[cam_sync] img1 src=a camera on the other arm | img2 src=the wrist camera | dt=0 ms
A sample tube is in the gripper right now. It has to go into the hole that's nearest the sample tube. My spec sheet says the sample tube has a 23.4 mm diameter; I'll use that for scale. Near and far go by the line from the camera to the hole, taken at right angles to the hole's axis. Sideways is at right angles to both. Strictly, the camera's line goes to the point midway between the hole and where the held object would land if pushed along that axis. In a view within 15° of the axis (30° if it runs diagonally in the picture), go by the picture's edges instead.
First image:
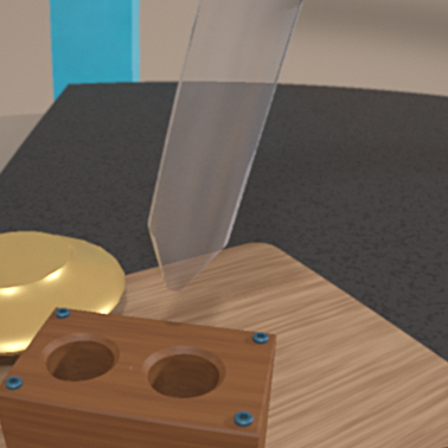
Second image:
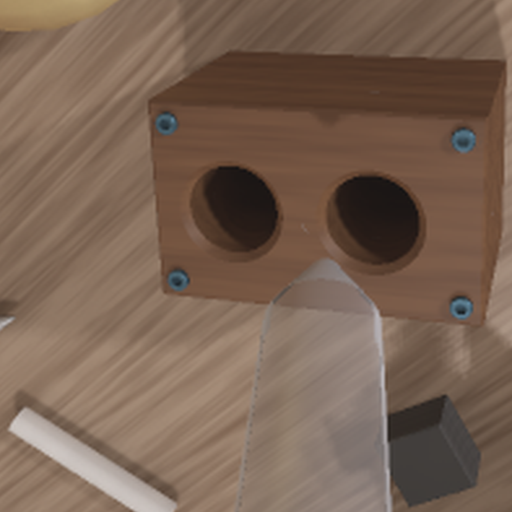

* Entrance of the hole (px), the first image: (183, 370)
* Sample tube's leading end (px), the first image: (174, 285)
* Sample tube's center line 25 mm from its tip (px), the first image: (191, 218)
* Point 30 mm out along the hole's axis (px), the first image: (183, 292)
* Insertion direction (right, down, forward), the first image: [-0.03, 0.84, 0.54]
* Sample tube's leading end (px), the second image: (325, 269)
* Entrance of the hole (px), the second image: (370, 223)
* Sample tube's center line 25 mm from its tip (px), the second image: (321, 342)
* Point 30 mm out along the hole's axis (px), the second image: (340, 278)
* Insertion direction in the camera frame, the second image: [0.23, -0.26, 0.94]
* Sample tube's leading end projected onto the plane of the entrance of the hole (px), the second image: (357, 214)
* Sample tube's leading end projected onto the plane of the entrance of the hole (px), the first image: (175, 365)

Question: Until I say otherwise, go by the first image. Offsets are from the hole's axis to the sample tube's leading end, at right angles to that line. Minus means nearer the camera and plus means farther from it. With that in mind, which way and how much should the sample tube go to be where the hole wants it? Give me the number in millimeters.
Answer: -2.8 mm

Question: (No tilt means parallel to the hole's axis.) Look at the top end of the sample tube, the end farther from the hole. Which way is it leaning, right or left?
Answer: Right

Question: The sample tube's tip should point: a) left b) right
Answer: b

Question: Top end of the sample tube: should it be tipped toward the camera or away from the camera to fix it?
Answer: away

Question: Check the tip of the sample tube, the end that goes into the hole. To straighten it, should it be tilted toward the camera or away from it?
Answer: Toward the camera

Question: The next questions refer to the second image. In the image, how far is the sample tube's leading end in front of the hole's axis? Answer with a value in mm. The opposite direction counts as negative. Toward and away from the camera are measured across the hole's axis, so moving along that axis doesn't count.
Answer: 0.3

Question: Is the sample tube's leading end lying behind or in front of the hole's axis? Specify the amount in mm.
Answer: 0.3 mm in front
